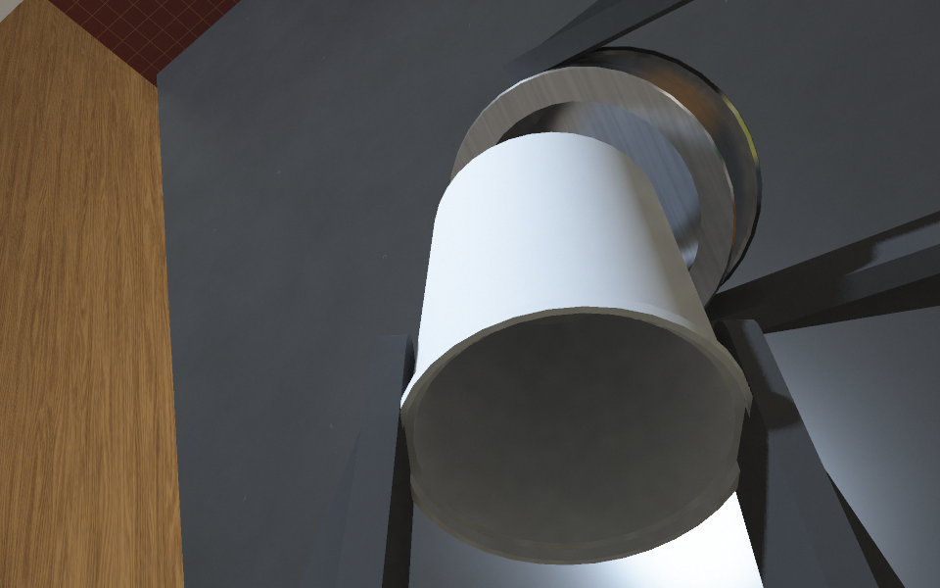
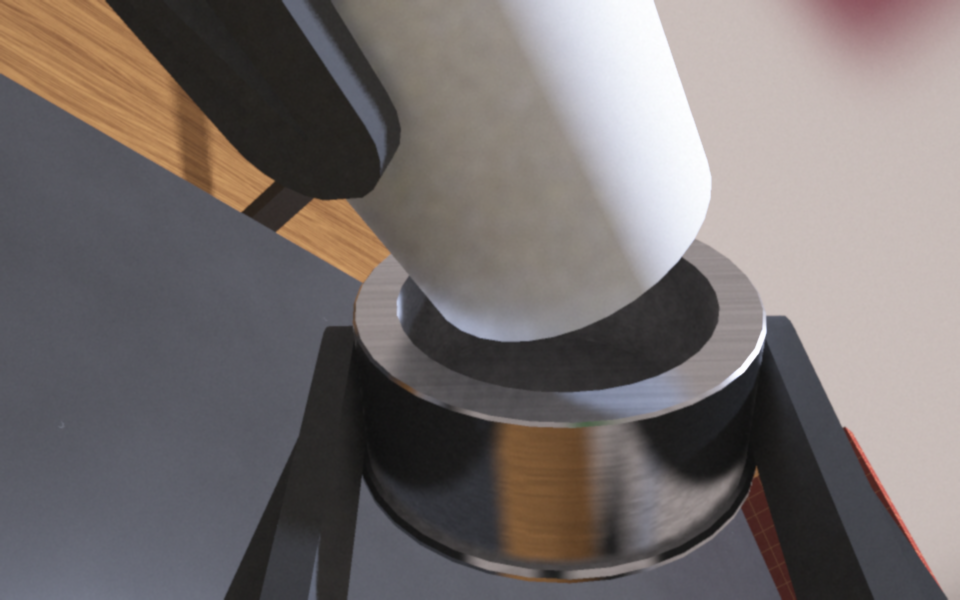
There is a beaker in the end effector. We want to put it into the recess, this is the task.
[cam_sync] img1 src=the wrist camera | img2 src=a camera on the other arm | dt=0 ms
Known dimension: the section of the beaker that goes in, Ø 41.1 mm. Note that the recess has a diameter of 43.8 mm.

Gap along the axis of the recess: 9.8 mm
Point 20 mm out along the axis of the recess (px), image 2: (558, 161)
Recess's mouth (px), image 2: (556, 296)
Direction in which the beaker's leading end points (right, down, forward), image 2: [0.44, 0.63, 0.63]
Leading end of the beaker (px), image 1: (547, 235)

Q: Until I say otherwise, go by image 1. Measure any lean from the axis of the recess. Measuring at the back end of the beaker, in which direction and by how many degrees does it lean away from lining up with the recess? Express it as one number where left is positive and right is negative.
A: -23°

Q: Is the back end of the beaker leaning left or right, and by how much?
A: Right, 23°
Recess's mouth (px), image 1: (582, 219)
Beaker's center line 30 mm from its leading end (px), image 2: (459, 41)
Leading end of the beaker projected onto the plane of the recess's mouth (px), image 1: (564, 222)

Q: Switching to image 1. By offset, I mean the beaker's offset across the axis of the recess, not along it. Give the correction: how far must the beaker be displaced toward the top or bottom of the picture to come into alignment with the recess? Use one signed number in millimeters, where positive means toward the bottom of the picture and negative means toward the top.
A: -1.0 mm
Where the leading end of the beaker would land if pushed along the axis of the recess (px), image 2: (559, 283)

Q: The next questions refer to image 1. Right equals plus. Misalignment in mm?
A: -3.5 mm

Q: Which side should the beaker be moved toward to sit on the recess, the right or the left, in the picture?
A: right
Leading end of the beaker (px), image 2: (560, 220)

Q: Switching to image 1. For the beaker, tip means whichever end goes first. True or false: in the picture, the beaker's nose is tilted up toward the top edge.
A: True
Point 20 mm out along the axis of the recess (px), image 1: (547, 248)

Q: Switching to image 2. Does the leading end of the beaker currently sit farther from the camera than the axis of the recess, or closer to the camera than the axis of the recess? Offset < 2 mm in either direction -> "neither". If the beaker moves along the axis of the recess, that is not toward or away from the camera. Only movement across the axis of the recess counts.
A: Farther

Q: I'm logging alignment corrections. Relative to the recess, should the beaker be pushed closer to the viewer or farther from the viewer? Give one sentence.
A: It should be pushed closer to the viewer.
